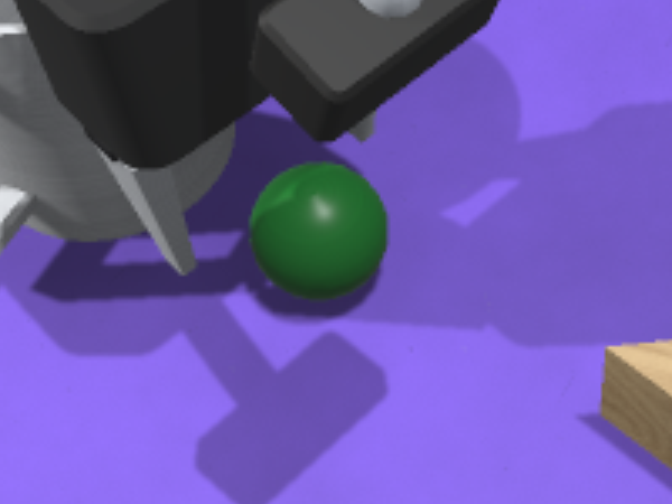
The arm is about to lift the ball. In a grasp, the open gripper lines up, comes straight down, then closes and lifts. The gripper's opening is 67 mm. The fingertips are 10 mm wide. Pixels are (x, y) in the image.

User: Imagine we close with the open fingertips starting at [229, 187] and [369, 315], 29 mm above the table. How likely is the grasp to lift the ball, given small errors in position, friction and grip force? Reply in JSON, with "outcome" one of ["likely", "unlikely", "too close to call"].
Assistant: {"outcome": "too close to call"}
